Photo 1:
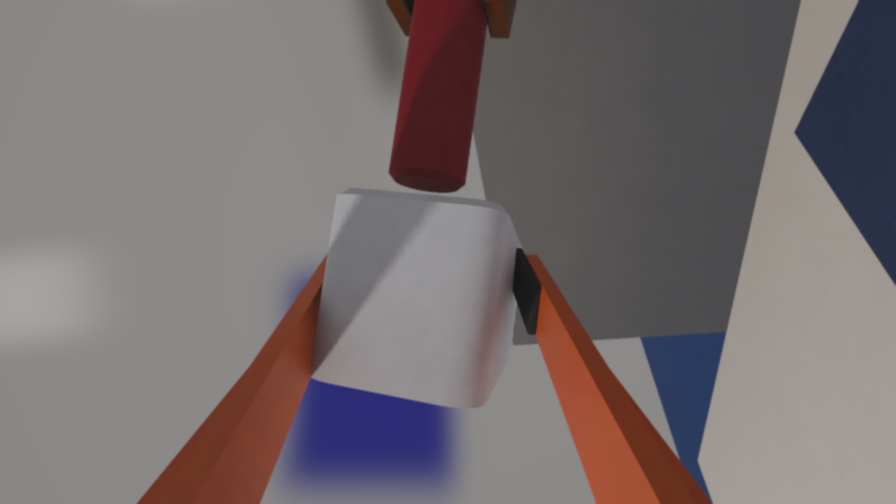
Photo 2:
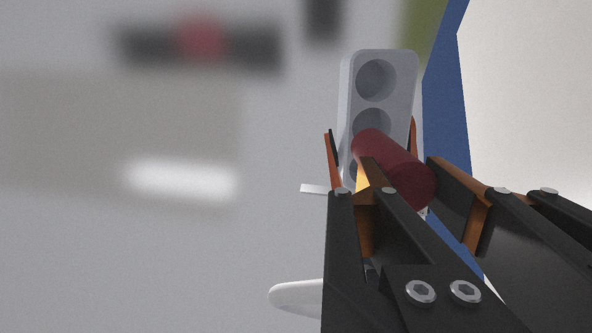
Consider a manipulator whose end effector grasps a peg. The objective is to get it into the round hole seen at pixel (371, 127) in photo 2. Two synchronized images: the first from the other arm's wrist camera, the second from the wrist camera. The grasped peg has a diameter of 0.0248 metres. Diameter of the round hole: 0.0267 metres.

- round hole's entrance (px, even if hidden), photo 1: (439, 222)
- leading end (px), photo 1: (426, 184)
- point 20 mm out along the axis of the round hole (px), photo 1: (447, 165)
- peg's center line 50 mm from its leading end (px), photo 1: (447, 36)
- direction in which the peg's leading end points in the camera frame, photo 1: [-0.14, 0.99, -0.07]
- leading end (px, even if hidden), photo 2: (368, 145)
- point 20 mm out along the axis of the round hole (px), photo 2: (379, 134)
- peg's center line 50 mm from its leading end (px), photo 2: (393, 173)
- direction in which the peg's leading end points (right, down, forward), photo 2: [0.01, -0.34, 0.94]
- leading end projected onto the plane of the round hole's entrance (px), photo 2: (365, 142)
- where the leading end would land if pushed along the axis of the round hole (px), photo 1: (421, 216)
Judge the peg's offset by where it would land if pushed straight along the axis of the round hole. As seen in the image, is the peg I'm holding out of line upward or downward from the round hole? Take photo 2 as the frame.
downward
